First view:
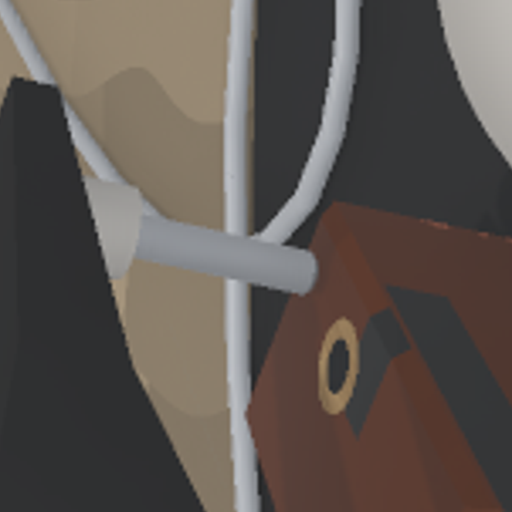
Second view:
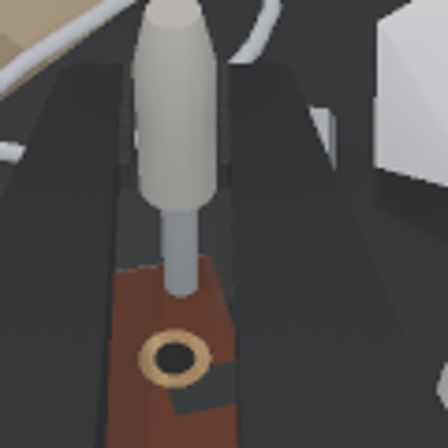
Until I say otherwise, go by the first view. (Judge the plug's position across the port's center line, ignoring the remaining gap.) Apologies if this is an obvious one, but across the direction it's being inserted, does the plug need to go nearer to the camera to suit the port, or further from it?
nearer
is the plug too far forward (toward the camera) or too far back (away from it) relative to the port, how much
too far back, 6.8 mm
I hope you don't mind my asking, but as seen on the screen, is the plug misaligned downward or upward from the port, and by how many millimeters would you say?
Upward, 7.5 mm
